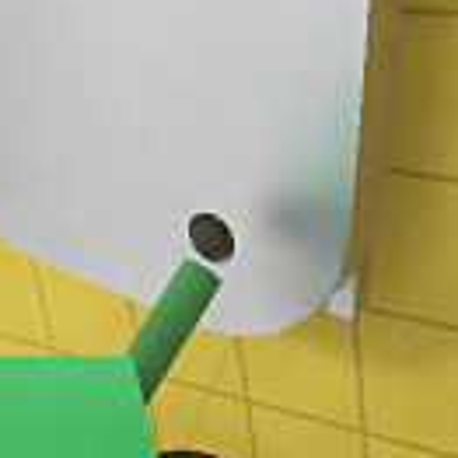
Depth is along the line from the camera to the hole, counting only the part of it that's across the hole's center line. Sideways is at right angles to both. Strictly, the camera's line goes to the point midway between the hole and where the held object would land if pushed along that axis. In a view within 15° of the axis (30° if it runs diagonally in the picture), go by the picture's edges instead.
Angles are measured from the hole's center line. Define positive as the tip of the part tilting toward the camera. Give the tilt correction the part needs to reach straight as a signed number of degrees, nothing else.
-24
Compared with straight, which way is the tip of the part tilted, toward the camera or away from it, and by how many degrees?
Toward the camera, 24°
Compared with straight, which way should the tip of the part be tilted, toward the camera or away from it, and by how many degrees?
Away from the camera, 24°
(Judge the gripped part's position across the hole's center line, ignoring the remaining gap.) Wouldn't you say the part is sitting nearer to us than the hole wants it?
Yes
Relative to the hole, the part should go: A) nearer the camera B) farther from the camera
B
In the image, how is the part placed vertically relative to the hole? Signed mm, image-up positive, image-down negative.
-2 mm
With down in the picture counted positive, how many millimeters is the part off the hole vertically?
2 mm
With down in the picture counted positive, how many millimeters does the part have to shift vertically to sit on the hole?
-2 mm
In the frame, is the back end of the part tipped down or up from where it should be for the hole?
down
